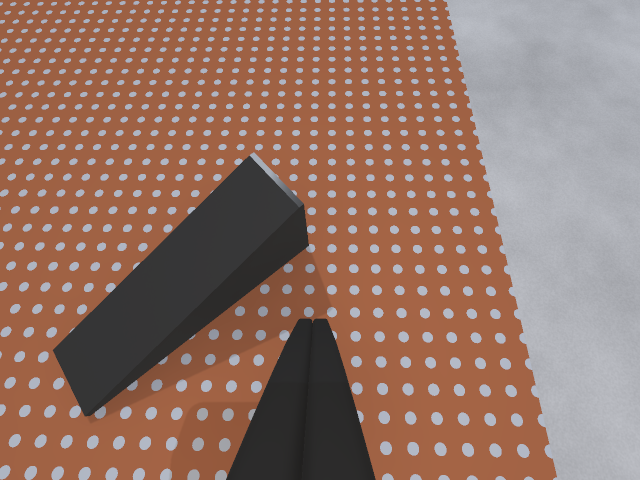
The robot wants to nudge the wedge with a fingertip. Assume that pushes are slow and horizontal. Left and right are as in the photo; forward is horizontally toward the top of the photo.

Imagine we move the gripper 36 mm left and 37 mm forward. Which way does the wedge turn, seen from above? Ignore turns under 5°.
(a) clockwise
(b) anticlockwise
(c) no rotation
b

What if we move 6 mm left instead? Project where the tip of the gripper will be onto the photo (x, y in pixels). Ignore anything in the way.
(297, 336)
